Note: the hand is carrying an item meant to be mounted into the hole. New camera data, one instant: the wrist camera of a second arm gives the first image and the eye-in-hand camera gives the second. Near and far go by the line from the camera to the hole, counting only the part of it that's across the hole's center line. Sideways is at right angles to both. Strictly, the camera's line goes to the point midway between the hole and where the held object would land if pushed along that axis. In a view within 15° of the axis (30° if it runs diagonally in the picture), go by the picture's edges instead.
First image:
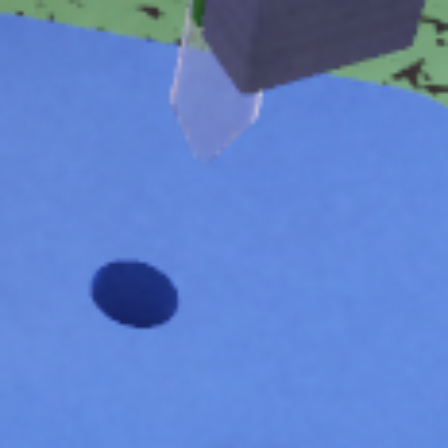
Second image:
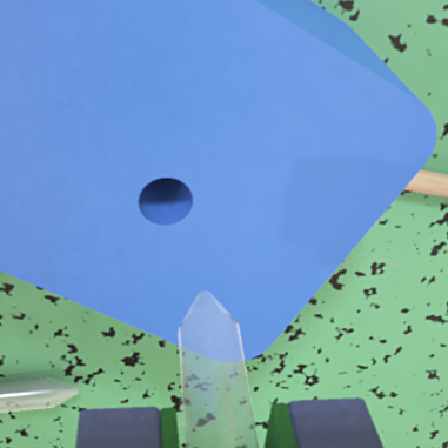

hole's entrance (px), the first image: [134, 293]
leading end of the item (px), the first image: [203, 153]
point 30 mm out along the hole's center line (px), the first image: [187, 128]
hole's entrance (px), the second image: [165, 201]
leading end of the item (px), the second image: [204, 296]
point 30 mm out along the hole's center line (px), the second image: [178, 297]
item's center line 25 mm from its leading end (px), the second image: [219, 424]
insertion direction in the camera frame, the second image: [-0.05, -0.54, 0.84]
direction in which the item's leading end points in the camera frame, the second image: [-0.02, -0.59, 0.80]
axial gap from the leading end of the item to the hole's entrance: 30 mm
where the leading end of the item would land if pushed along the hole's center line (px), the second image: [186, 201]
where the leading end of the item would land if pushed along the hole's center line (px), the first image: [149, 319]
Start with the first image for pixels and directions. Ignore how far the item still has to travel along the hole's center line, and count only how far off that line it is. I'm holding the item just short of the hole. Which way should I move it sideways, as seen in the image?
Left.
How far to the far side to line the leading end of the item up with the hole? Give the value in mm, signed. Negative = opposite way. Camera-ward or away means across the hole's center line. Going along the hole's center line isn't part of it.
+3
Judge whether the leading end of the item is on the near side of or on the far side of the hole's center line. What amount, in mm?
near side, 3 mm
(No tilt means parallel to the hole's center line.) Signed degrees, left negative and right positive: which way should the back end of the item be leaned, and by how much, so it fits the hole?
+4°
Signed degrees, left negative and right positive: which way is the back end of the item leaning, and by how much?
-4°
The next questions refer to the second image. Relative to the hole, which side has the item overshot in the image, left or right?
Right
